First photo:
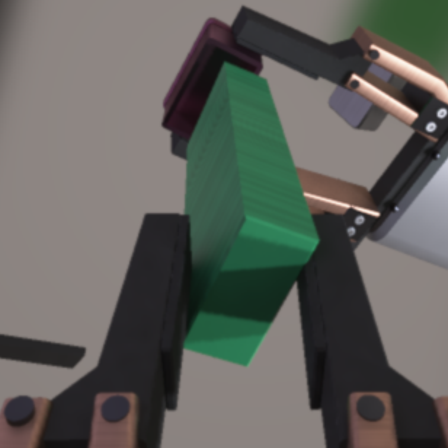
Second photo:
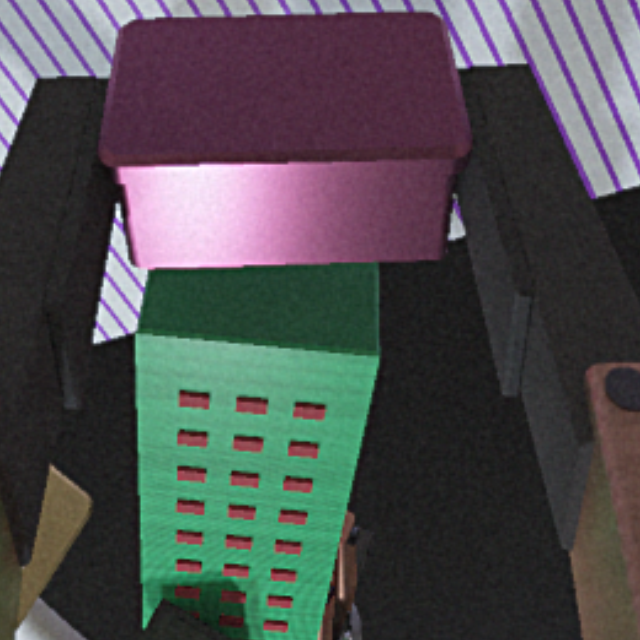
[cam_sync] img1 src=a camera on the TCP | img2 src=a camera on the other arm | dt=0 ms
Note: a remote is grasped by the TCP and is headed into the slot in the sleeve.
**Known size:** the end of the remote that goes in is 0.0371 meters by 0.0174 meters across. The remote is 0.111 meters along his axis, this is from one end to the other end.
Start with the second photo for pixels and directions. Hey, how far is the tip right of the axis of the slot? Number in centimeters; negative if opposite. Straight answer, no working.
-0.4

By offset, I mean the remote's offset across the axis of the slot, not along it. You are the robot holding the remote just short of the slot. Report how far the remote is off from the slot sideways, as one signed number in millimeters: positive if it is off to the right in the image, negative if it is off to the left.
-4 mm
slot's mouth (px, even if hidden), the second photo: [286, 191]
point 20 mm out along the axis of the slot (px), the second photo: [288, 271]
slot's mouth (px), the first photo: [211, 96]

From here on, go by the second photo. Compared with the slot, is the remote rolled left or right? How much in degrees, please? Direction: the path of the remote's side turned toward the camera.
5° left

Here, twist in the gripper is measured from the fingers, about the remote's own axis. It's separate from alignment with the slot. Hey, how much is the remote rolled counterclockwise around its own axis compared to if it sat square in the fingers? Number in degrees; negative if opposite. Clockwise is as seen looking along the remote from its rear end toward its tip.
-24

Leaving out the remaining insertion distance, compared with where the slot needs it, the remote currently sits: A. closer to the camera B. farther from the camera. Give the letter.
A

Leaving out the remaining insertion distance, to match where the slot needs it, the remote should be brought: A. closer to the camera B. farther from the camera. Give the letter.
B
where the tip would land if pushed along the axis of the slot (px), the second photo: [258, 219]
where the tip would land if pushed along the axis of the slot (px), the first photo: [226, 93]
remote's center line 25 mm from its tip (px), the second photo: [253, 380]
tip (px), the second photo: [262, 293]
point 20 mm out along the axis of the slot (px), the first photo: [209, 117]
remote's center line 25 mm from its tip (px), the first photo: [229, 138]

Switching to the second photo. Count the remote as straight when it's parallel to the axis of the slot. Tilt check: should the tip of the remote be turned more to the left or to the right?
left

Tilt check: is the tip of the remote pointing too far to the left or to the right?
right
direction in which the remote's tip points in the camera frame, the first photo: [-0.08, -0.39, 0.92]
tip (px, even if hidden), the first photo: [226, 112]
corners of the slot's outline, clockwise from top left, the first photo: [211, 43], [257, 67], [211, 145], [166, 124]

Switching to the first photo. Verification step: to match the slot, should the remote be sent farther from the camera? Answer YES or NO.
YES

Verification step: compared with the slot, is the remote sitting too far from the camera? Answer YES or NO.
NO
